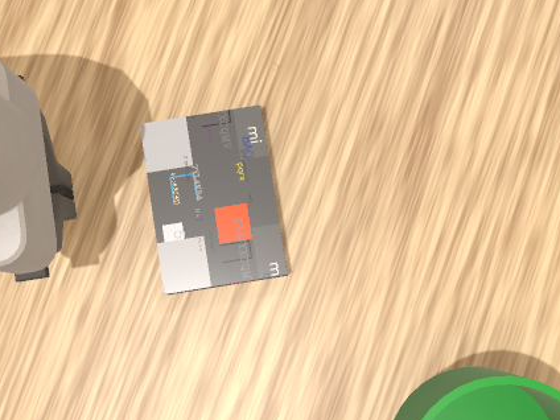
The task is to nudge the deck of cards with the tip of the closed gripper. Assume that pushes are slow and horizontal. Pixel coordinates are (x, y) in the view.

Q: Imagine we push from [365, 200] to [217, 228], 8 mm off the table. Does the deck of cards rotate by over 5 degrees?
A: Yes.
